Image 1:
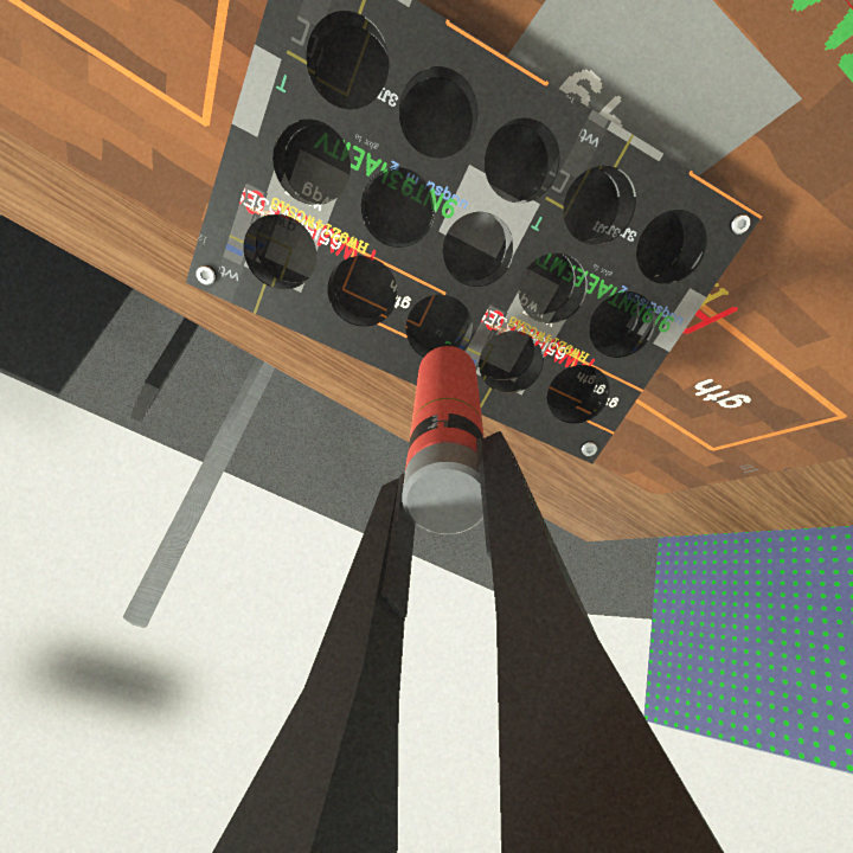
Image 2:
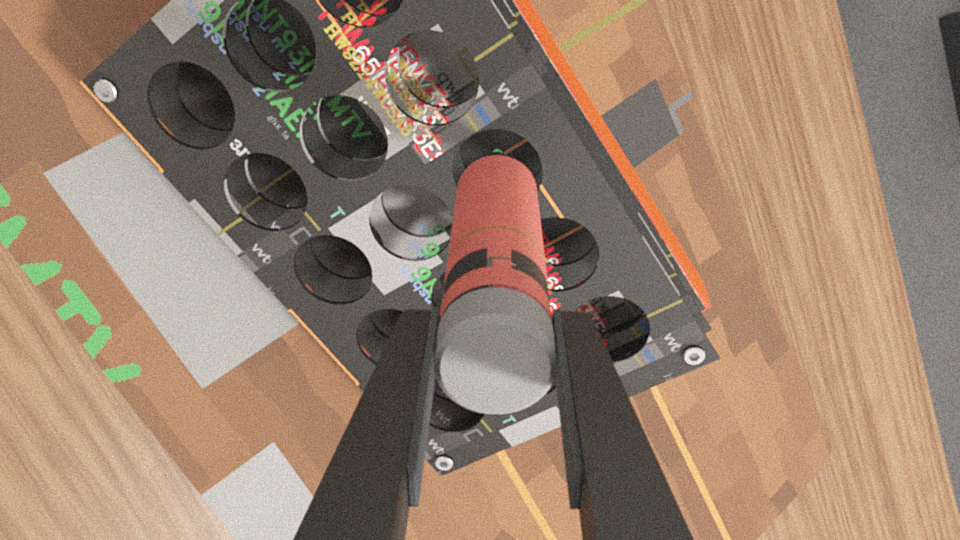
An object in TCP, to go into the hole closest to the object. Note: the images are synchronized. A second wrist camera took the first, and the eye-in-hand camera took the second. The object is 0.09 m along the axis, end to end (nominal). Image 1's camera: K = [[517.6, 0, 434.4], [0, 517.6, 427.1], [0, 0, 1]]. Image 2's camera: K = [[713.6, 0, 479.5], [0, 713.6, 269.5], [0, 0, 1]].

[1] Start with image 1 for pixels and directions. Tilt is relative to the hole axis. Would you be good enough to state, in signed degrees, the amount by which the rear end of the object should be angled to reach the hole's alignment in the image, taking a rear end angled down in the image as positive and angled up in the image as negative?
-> -4°
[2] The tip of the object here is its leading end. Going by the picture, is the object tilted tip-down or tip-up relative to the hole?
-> tip-up
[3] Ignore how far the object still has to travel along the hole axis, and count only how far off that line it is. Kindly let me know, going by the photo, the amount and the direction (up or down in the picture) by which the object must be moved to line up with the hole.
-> Up, 5 mm
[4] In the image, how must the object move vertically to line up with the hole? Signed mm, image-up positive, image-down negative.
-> +5 mm
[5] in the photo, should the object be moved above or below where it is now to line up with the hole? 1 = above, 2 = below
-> 1
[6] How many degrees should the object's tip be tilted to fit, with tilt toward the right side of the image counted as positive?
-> -4°
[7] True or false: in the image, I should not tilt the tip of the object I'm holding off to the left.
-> False
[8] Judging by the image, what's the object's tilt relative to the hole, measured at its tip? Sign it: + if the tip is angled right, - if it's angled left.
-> 4°
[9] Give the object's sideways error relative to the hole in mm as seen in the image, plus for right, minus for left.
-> +3 mm
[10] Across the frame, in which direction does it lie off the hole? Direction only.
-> right
